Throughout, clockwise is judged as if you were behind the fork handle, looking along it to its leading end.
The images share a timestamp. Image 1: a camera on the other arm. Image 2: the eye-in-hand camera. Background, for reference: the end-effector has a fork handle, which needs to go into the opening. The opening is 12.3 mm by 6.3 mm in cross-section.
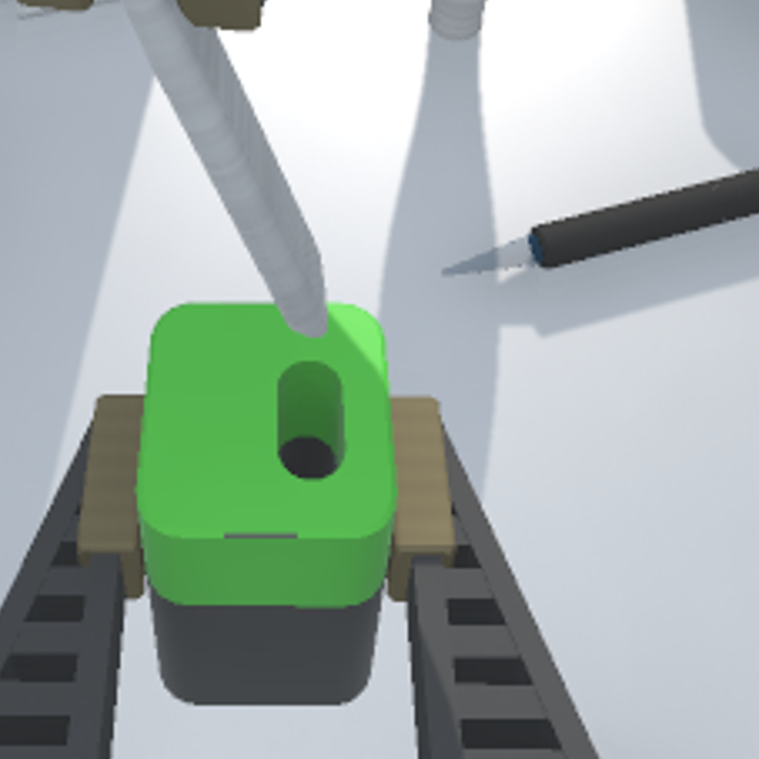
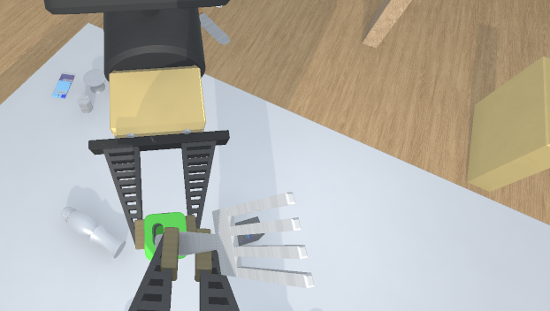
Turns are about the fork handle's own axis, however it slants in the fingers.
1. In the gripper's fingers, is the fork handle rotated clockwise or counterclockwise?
counterclockwise
